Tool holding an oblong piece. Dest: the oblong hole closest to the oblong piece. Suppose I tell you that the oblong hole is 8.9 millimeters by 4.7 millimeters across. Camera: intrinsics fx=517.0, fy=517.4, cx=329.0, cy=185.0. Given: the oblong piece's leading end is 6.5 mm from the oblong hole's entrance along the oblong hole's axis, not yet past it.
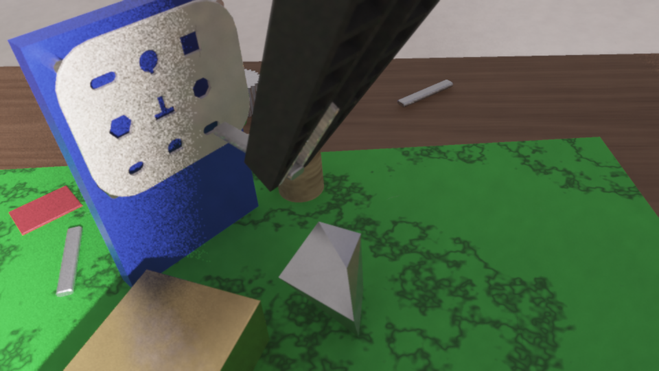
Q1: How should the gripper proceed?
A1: Swing the oblong piece's back end 4° toward the viewer, pivoting on its tip. Move the oblong piece 2 mm toward the bottom of the picture and 2 mm away from the viewer. Then guide it straight in.
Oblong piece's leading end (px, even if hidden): (219, 127)
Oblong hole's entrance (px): (211, 127)
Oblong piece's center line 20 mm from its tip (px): (250, 146)
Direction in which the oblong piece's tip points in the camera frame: [-0.75, -0.43, 0.50]
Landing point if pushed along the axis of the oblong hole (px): (210, 122)
